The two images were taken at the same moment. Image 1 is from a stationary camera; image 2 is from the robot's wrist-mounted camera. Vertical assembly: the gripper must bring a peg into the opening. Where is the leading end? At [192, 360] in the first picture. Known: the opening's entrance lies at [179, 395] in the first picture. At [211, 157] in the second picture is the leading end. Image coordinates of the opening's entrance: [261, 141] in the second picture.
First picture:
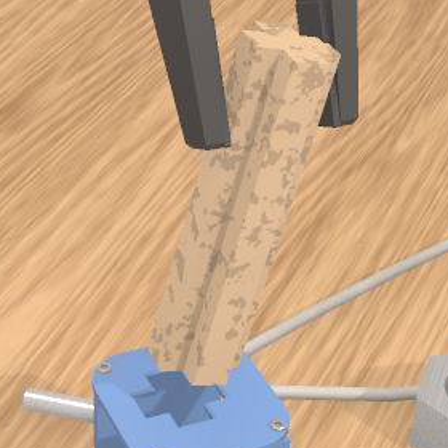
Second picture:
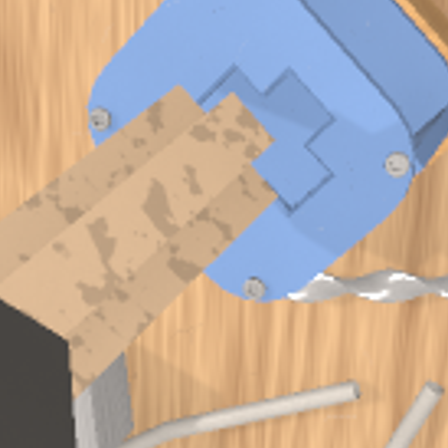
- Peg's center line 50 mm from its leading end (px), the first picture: [242, 197]
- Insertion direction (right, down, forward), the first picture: [-0.05, 0.82, 0.57]
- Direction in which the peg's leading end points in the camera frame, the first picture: [-0.27, 0.85, 0.46]
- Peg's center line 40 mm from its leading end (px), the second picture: [69, 282]
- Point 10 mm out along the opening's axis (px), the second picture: [242, 158]
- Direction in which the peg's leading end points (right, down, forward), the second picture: [0.48, -0.54, 0.69]
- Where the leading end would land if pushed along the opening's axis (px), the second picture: [240, 133]
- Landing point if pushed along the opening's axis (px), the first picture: [190, 401]

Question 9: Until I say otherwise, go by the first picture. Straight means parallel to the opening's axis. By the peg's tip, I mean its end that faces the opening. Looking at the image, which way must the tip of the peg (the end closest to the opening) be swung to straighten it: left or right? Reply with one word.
right

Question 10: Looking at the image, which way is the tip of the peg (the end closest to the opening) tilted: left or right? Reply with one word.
left

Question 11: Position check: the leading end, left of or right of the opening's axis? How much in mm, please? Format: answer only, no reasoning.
Right, 3 mm

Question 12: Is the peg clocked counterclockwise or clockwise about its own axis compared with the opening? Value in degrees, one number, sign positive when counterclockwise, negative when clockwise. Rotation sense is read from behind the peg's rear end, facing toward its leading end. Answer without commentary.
-1

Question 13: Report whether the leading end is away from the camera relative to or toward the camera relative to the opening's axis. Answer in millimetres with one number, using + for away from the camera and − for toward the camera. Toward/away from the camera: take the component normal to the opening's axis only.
-2

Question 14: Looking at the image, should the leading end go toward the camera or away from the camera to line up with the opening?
Away

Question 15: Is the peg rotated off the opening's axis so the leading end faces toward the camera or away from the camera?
Toward

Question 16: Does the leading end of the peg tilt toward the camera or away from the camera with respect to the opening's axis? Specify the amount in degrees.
Toward, 6°

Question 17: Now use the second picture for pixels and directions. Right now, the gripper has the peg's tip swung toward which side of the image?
Right

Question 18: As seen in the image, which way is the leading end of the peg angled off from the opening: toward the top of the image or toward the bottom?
top

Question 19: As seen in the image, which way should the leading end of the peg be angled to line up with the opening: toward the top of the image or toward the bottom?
bottom
